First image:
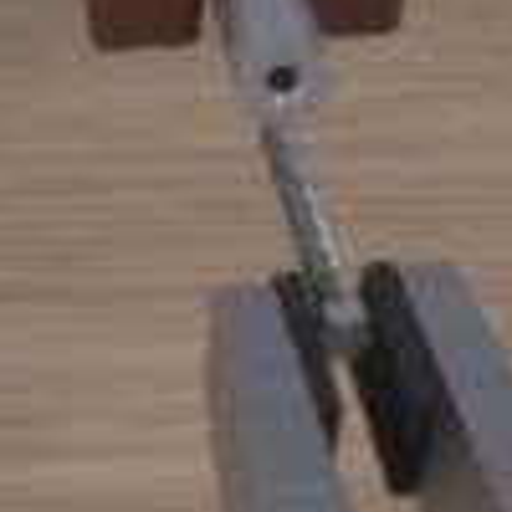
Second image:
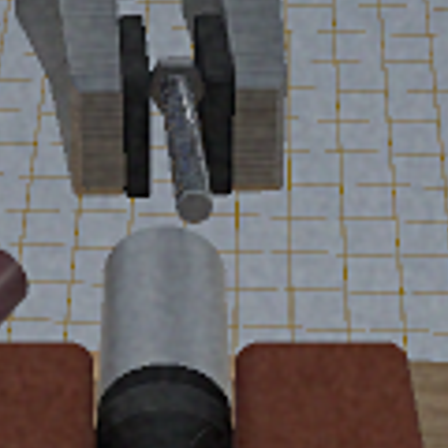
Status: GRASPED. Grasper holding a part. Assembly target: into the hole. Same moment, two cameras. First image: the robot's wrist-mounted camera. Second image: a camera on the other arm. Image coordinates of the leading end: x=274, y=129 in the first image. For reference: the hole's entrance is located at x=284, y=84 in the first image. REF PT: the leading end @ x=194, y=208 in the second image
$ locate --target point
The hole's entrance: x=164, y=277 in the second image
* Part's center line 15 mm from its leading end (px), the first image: x=314, y=250
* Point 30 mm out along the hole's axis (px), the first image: x=350, y=306
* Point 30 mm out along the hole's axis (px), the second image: x=164, y=89
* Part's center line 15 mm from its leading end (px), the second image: x=182, y=127
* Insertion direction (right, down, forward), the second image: [0.00, 0.63, -0.77]
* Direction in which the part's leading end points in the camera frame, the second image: [0.06, 0.57, -0.82]
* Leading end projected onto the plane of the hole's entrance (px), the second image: x=195, y=265
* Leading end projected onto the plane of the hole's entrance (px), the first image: x=259, y=75
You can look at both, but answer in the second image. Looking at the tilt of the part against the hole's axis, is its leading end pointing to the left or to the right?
Right
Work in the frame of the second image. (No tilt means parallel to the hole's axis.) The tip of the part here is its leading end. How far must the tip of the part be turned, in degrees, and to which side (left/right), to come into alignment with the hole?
3 degrees, left
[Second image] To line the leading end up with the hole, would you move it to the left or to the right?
Left
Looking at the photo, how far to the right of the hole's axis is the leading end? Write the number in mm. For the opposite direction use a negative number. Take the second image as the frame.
2
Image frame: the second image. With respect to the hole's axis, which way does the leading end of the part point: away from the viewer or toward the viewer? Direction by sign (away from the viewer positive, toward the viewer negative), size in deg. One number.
-4
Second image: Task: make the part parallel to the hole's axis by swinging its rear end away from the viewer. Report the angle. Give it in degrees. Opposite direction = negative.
-4
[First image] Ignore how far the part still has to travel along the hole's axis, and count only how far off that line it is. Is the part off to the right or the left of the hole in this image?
The left
